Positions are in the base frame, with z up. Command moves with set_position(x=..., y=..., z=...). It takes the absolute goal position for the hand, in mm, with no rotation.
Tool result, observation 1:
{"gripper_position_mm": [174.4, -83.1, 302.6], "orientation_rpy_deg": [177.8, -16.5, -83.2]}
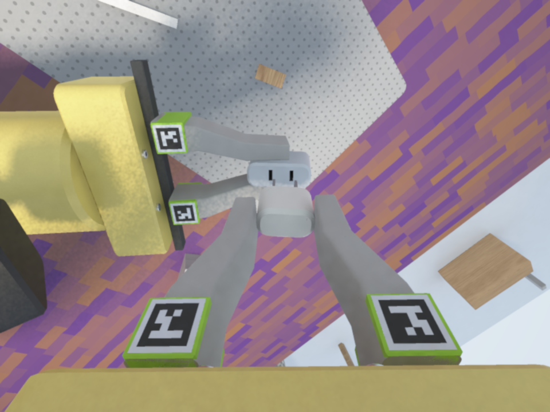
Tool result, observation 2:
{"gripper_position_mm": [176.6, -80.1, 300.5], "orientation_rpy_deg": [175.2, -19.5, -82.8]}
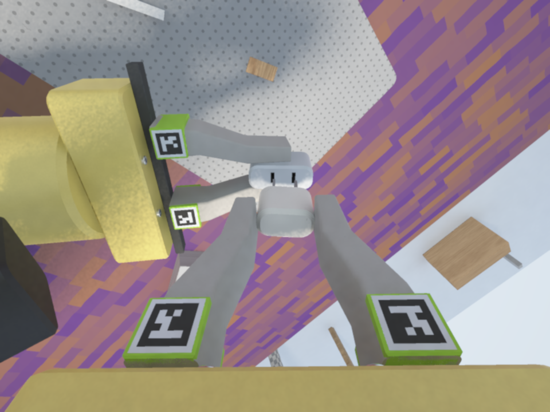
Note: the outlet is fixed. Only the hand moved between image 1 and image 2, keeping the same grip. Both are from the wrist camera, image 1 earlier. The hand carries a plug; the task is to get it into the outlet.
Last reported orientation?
[175.2, -19.5, -82.8]
